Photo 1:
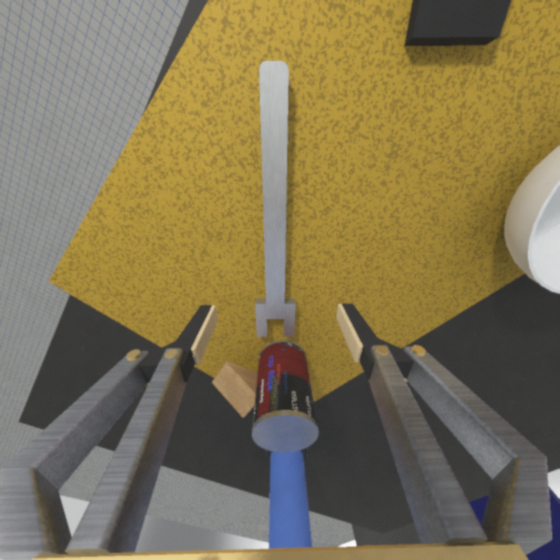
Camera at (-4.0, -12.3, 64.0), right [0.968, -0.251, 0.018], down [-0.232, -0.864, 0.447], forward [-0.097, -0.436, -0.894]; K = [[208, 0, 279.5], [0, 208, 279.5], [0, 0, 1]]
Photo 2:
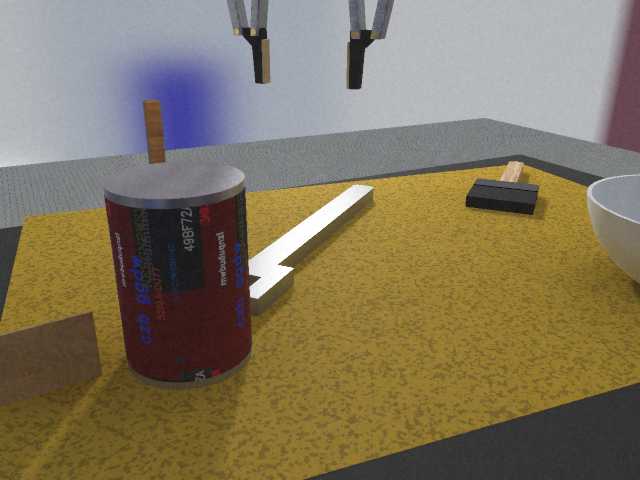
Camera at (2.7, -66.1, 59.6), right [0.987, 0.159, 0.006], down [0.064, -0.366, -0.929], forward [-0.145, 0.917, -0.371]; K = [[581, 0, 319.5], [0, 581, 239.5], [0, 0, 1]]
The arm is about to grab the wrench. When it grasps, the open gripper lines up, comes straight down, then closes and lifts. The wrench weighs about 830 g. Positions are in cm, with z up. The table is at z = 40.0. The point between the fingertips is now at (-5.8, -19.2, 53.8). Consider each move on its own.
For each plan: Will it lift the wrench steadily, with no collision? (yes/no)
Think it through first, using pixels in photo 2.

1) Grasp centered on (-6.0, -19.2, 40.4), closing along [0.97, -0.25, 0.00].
Open fingertips: (269, 234) and (342, 247)
Their height above the table: 0.4 cm
Way in: clear.
The fingers overlap it by 0.9 cm from their tips.
Width at the pads: 2.3 cm
Once gripped, the pads press on it head-on.
Weight: about 830 g
Center of mass: (304, 238), 0.1 cm horizontally from the middle of where it's gripped
The pads can hold that.
Answer: yes

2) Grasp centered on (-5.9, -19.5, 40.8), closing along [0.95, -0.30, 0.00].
Open fingertips: (271, 231) and (342, 245)
Their height above the table: 0.8 cm
Way in: clear.
The fingers overlap it by 0.6 cm from their tips.
Width at the pads: 2.3 cm
Once gripped, the pads press on it head-on.
Weight: about 830 g
Center of mass: (304, 238), 0.2 cm horizontally from the middle of where it's gripped
The pads can hold that.
Answer: yes

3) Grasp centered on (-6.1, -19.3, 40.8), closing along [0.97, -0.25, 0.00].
Open fingertips: (268, 231) and (342, 243)
Their height above the table: 0.8 cm
Way in: clear.
The fingers overlap it by 0.6 cm from their tips.
Width at the pads: 2.3 cm
Once gripped, the pads press on it head-on.
Weight: about 830 g
Center of mass: (304, 238), 0.0 cm horizontally from the middle of where it's gripped
The pads can hold that.
Answer: yes

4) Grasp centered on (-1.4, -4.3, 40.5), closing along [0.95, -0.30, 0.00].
Open fingertips: (341, 188) and (401, 197)
Their height above the table: 0.5 cm
Way in: clear.
The fingers overlap it by 0.9 cm from their tips.
They meet a corner or a slope.
That's too steep for friction to hold.
Answer: no

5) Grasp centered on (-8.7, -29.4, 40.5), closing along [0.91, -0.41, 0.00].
Open fingertips: (207, 277) and (282, 302)
Their height above the table: 0.5 cm
Way in: clear.
The fingers overlap it by 0.9 cm from their tips.
Width at the pads: 5.3 cm
Once gripped, the pads press on it about 10° from head-on.
Weight: about 830 g
Center of mass: (304, 238), 10.2 cm horizontally from the middle of where it's gripped
That's more twist than the pads can resist.
Answer: no
